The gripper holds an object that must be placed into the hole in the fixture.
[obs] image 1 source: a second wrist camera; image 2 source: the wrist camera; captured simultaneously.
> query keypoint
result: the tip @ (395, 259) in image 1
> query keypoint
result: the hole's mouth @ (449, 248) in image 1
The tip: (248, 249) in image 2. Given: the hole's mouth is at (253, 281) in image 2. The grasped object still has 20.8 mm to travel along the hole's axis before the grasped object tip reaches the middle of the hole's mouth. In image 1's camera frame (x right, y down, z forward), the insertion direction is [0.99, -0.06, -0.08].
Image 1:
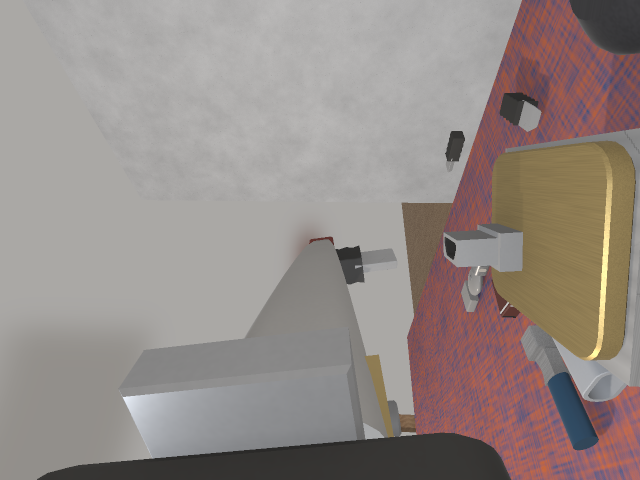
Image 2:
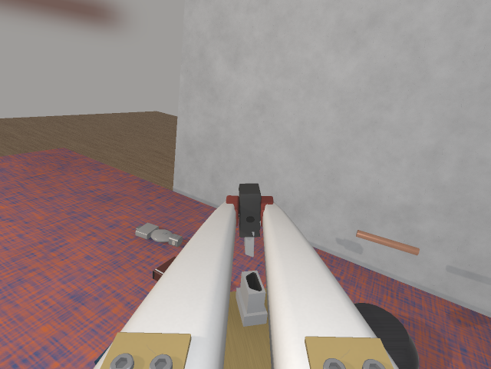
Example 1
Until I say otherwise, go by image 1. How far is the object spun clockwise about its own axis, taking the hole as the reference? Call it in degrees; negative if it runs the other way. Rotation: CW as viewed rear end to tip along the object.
9

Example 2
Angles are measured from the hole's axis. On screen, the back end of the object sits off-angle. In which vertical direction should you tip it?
Up

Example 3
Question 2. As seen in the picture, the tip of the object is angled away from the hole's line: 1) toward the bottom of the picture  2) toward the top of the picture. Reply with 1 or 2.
2

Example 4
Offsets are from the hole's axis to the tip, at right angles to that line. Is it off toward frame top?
No

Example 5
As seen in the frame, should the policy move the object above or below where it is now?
Above

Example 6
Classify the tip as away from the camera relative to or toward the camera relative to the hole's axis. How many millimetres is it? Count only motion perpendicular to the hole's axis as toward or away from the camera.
Away, 3 mm

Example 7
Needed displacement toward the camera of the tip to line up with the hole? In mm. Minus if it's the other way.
3
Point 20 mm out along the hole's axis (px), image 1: (397, 251)
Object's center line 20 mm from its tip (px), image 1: (345, 265)
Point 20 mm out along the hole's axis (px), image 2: (256, 253)
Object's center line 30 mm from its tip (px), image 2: (249, 202)
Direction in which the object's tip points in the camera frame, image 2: [-0.01, 0.91, 0.40]
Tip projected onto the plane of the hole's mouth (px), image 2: (246, 279)
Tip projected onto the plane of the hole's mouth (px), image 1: (448, 256)
